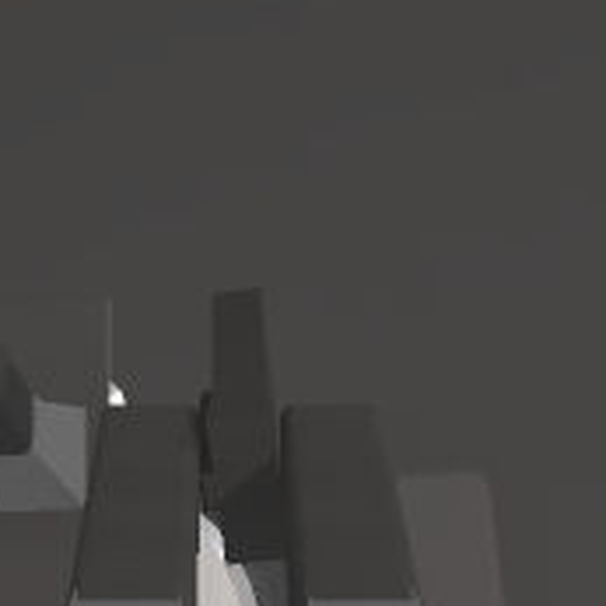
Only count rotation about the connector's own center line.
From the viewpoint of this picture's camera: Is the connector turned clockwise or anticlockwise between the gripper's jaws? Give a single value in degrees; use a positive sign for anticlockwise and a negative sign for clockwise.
7
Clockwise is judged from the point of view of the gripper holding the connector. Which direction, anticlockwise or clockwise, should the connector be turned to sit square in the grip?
Clockwise
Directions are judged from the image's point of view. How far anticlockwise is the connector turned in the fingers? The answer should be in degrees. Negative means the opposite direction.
7
